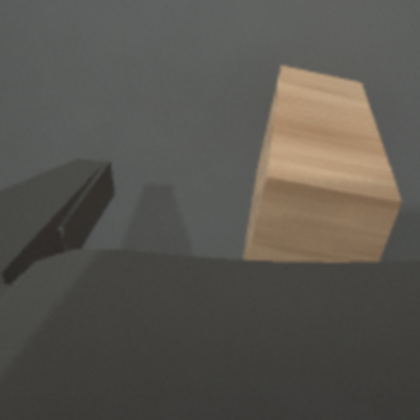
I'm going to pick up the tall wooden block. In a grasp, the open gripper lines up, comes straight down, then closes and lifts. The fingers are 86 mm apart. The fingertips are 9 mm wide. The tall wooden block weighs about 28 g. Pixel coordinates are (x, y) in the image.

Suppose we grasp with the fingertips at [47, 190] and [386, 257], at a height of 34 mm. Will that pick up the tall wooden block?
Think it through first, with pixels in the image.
Way in: clear.
The fingers overlap it by 29 mm from their tips.
They meet a corner or a slope.
That's too steep for friction to hold.
Answer: No
